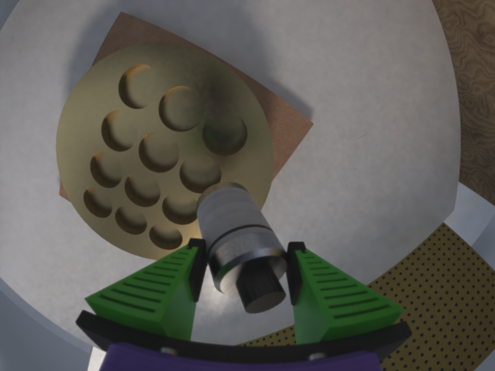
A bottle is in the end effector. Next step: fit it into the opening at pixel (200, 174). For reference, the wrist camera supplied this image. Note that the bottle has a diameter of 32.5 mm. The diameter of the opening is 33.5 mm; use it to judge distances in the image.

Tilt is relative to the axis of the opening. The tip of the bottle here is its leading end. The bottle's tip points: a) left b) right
a
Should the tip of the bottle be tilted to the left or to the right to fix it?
The tip should be tilted to the right.
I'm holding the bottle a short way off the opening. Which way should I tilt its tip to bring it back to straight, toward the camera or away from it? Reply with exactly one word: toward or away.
away
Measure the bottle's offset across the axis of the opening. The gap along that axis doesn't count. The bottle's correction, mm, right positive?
-16.5 mm
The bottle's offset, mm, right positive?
16.5 mm
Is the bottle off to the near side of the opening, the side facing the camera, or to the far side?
near
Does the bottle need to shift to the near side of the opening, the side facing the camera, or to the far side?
far
